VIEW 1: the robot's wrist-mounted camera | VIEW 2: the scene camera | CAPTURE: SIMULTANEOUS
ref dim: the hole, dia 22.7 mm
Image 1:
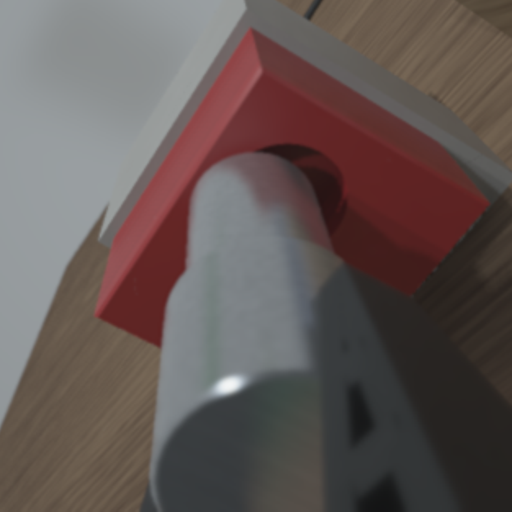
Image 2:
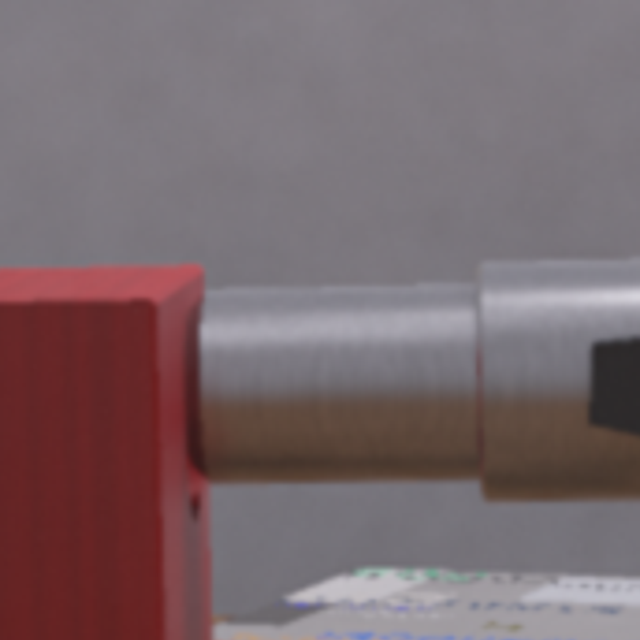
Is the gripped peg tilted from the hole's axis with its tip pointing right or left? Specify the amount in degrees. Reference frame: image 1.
0°
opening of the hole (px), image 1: (284, 201)
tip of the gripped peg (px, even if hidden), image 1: (252, 205)
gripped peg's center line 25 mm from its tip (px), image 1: (263, 288)
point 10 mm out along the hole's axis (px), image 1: (291, 230)
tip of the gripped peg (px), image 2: (192, 387)
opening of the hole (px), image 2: (194, 424)
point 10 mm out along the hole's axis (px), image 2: (281, 423)
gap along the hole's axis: 0 mm
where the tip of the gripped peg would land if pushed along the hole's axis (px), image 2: (190, 387)
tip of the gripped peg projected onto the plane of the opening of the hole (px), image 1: (252, 204)
